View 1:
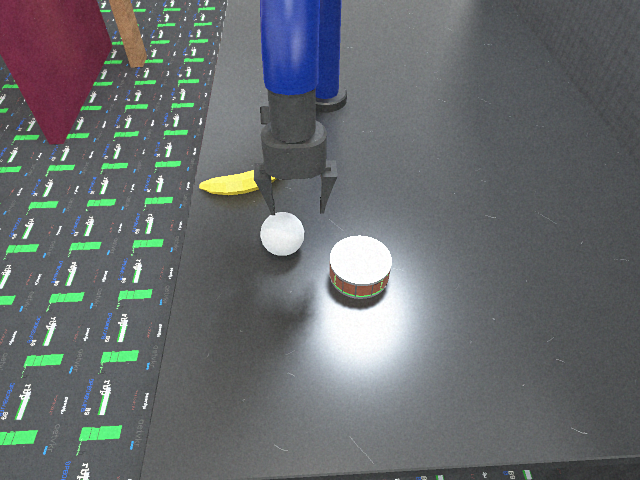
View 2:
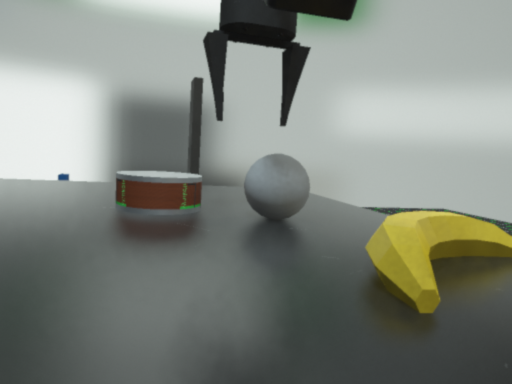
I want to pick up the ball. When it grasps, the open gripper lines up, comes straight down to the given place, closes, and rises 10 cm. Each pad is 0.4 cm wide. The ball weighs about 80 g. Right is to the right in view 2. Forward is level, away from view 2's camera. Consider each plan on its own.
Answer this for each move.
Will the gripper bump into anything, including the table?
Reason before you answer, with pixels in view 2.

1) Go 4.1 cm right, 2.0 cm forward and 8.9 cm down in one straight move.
Path of the gripper's tip: (251, 123) to (285, 212)
Height above the table: 9.1 cm to 0.2 cm
After 6.7 cm, a finger hits the ball at (248, 181).
Answer: Yes

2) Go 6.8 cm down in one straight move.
Path of the gripper's tip: (251, 123) to (247, 193)
Height above the table: 9.1 cm to 2.2 cm
After 3.3 cm, a finger hits the ball at (279, 159).
Answer: Yes

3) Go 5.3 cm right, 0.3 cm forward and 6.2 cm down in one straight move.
Path of the gripper's tip: (251, 123) to (300, 190)
Height above the table: 9.1 cm to 2.8 cm
After 5.1 cm, a finger hits the ball at (254, 163).
Answer: Yes
